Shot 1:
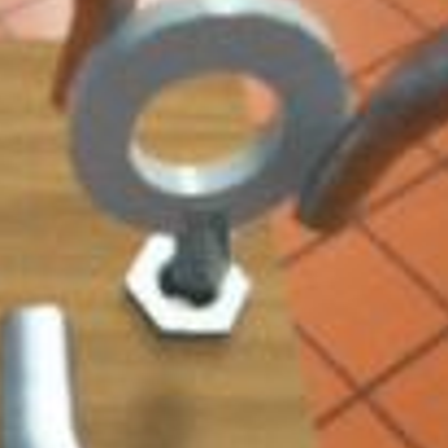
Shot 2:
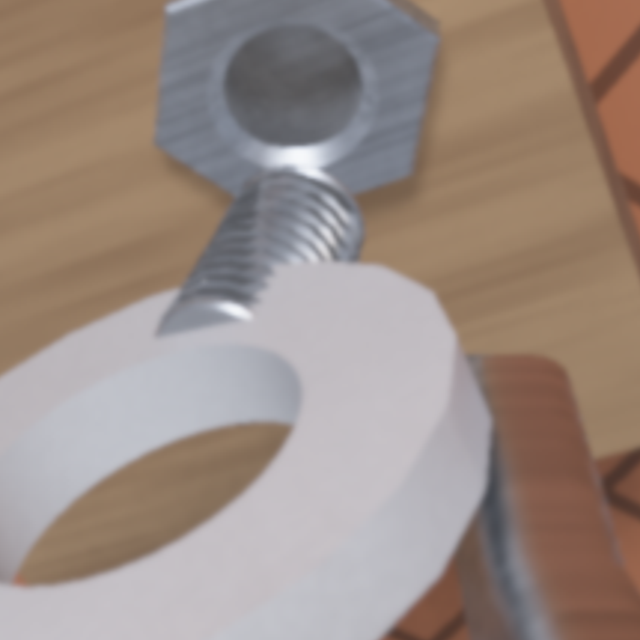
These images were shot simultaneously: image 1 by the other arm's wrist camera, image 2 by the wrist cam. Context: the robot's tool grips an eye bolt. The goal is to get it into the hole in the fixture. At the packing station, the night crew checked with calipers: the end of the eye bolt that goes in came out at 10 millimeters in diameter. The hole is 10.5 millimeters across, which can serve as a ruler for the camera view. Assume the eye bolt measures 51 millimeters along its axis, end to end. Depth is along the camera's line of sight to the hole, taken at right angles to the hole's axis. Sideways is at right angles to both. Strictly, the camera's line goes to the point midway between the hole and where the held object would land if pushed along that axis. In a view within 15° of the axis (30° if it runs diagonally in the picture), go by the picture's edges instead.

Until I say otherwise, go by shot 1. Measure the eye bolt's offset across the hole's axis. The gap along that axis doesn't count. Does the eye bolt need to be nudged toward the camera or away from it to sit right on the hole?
Away from it
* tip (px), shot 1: (201, 269)
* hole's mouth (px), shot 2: (292, 96)
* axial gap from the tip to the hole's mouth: 10 mm

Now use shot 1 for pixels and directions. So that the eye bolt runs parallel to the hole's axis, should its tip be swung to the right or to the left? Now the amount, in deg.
15° left
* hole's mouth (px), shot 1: (188, 282)
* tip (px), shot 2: (301, 221)
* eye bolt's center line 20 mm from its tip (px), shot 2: (211, 385)
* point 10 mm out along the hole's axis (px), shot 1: (203, 248)
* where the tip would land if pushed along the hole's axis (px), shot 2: (304, 148)
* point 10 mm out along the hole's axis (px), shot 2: (287, 167)
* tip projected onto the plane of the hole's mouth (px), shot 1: (187, 303)
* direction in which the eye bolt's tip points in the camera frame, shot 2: [0.33, -0.60, 0.73]
